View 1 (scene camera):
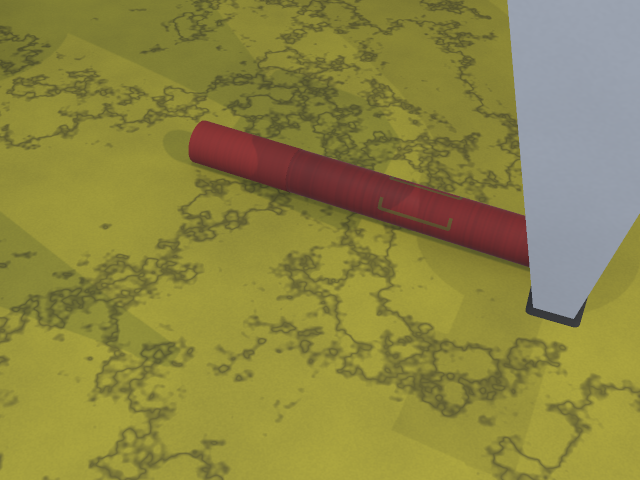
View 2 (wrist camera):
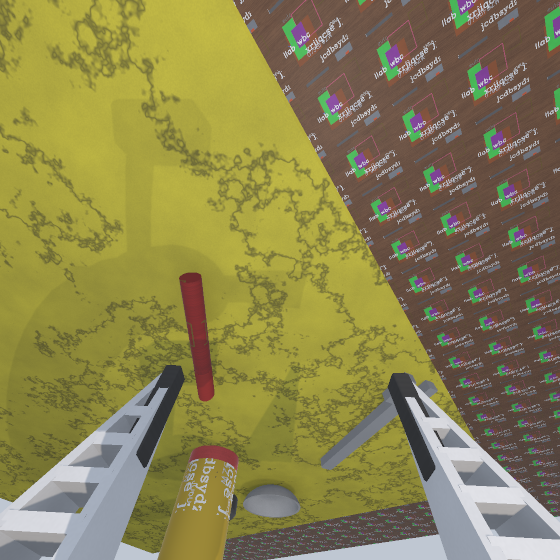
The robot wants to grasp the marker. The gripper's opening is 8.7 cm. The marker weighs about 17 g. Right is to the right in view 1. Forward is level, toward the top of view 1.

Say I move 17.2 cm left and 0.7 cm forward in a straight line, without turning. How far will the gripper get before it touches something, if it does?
All the way
